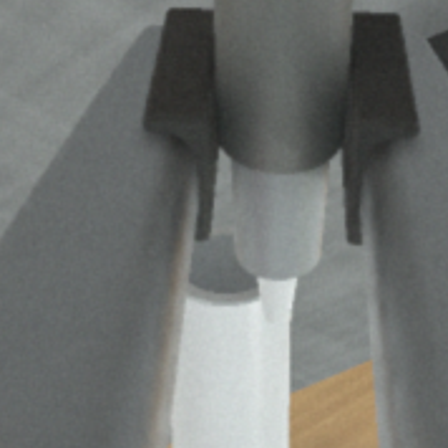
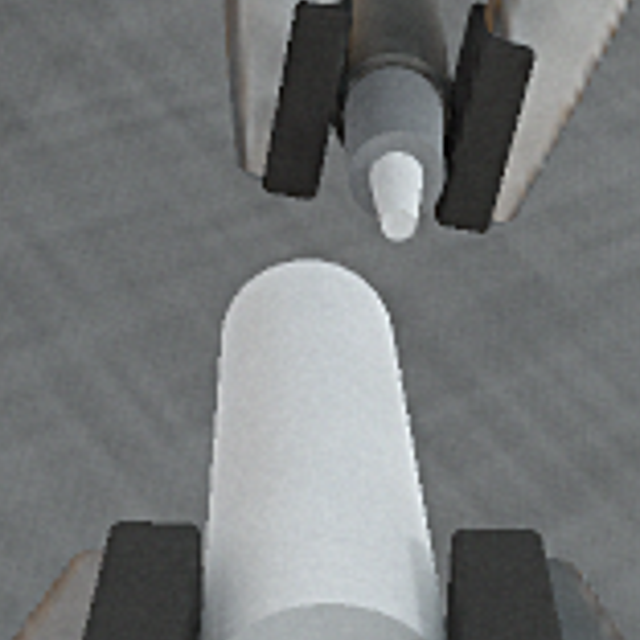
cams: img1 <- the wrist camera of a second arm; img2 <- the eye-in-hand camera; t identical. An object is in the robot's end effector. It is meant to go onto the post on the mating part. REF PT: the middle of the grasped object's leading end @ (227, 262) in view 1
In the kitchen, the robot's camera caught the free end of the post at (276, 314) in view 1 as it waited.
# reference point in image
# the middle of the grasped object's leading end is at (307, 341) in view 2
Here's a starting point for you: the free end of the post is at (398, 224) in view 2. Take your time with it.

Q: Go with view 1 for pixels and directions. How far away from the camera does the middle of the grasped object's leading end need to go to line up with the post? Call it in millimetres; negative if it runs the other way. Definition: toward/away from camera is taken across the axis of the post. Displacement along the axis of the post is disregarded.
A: -10.7

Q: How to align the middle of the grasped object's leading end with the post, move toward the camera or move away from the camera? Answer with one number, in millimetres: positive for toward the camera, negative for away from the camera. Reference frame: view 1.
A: 10.7

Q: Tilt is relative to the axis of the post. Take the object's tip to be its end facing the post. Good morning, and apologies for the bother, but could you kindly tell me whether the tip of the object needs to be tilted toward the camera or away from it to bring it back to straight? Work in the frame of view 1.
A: Toward

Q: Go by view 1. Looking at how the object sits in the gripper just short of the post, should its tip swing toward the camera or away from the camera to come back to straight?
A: Its tip should swing 9° toward the camera.

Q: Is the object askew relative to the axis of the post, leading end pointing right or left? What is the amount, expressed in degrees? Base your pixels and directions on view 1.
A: 0°

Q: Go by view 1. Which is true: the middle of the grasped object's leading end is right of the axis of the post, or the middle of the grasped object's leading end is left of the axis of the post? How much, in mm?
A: 5.4 mm left
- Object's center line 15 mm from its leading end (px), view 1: (229, 364)
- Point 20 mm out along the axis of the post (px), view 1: (273, 434)
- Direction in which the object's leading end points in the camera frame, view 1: [0.01, -0.91, -0.40]
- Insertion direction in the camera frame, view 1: [0.02, -0.84, -0.54]
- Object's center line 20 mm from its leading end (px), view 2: (312, 437)
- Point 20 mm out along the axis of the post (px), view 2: (405, 342)
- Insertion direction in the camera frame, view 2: [0.00, -0.58, 0.81]
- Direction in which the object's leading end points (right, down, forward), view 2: [-0.04, -0.46, 0.89]
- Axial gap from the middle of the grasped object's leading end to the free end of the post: 3.6 mm
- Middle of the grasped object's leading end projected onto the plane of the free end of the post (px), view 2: (308, 320)
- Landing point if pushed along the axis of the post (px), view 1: (227, 240)
